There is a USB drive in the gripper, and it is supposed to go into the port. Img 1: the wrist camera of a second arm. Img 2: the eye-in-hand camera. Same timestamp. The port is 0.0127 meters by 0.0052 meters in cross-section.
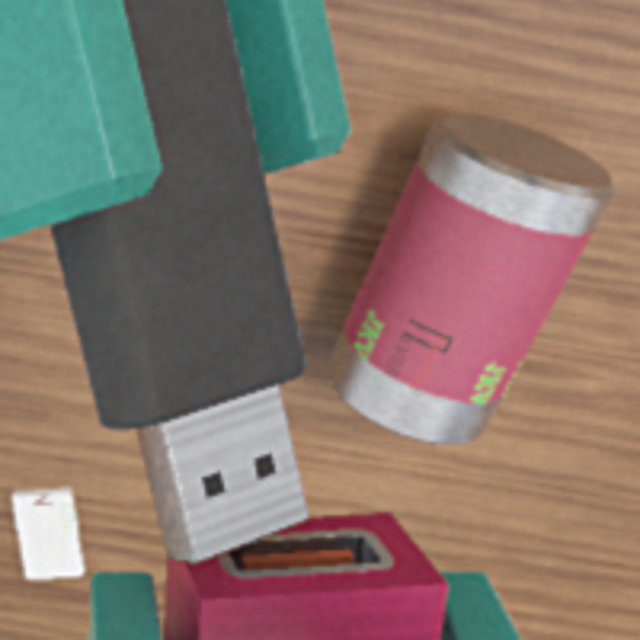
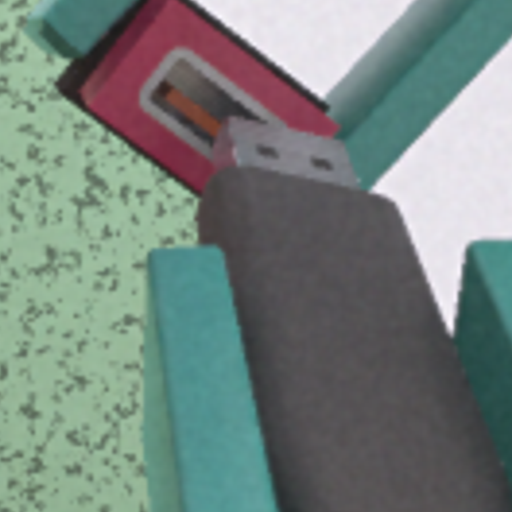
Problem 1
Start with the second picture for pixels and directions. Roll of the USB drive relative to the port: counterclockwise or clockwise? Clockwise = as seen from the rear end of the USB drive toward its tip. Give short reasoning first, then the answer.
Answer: Across its tip, its midline runs from [217, 133] to [336, 160]
Matched to the port, that would run from [229, 113] to [322, 179]
So it's rolled about 23° counterclockwise
=> Counterclockwise
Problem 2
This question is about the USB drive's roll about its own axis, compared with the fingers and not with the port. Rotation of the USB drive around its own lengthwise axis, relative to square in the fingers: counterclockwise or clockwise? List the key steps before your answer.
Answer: Across its tip, its midline runs from [217, 133] to [336, 160]
Square in the fingers, that would run from [214, 148] to [339, 145]
So it's rolled about 16° clockwise
=> Clockwise
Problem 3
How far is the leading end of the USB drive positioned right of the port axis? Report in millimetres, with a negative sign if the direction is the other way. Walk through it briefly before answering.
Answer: Tip at [277, 146], port at [215, 116]
Gap along the axis ≈ 2.4 mm
Pushed straight in, it lands at [272, 143]
Its miss has a component of 57.8 px right
Scale that way ≈ 10.28 px/mm
Offset = 57.8 / 10.28 = 5.6 mm
=> 5.6
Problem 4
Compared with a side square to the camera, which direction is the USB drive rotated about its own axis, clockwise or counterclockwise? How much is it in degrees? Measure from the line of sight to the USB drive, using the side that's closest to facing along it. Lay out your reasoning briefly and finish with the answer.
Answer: Across its tip, its midline runs from [217, 133] to [336, 160]
Square to the camera, that would run from [216, 164] to [338, 129]
So it's rolled about 33° clockwise
=> 33° clockwise
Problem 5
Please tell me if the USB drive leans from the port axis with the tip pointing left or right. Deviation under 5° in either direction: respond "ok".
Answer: ok
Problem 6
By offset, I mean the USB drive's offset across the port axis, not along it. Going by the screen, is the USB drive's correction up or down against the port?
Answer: The correction is up on the screen.
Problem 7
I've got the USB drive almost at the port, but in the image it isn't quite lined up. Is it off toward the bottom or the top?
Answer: bottom
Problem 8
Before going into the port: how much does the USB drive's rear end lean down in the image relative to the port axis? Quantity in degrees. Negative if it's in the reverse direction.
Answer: 22
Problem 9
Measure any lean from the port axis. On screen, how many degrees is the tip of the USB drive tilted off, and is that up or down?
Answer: 22°, up
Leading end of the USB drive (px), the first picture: [239, 540]
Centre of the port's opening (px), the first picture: [302, 553]
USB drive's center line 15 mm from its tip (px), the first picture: [197, 366]
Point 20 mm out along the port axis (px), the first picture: [323, 331]
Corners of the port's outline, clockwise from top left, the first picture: [222, 543], [362, 535], [383, 563], [237, 572]
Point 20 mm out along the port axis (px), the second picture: [251, 147]
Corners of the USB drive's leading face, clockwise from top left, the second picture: [224, 113], [344, 140], [328, 179], [209, 153]
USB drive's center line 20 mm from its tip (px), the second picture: [312, 267]
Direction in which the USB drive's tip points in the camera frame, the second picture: [-0.03, -0.51, 0.86]
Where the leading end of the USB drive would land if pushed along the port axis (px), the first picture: [237, 565]
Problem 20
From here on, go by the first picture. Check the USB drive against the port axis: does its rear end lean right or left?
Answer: Left
